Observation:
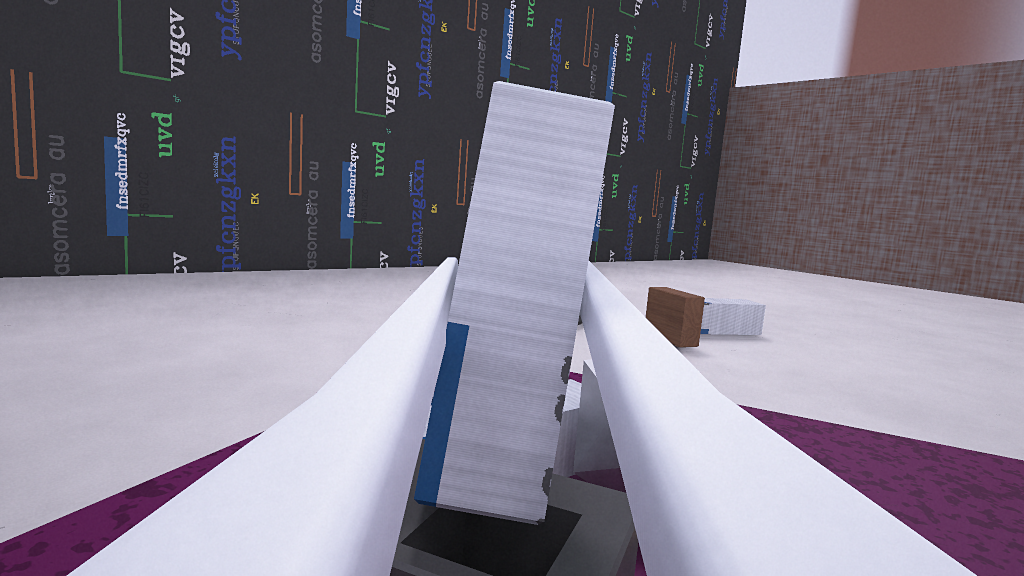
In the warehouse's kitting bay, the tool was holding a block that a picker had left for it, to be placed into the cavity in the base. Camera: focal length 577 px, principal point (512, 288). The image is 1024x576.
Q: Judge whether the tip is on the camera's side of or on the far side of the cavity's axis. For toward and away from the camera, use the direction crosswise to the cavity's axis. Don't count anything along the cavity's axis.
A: far side
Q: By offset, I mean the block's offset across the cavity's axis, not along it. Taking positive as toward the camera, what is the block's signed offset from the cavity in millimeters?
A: -3.5 mm
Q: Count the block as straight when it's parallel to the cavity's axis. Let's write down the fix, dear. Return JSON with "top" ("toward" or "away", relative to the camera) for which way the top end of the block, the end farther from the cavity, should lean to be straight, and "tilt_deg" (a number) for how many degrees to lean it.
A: {"top": "toward", "tilt_deg": 14}
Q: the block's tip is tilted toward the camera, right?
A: yes
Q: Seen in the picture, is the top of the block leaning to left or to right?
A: right
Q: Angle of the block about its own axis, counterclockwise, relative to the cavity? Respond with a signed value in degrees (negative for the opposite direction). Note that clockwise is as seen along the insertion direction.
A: 23
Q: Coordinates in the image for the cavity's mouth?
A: (496, 527)
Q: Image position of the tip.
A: (479, 497)
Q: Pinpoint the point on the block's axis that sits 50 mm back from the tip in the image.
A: (525, 243)
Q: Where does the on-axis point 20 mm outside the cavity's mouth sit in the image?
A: (504, 426)
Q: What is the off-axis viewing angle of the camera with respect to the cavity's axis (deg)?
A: 59°
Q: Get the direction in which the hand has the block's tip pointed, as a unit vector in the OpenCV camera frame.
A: [-0.18, 0.98, -0.10]
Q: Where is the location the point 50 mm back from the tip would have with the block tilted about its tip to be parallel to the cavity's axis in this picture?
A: (498, 237)
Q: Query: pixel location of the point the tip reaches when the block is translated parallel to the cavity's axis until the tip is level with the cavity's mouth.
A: (478, 516)
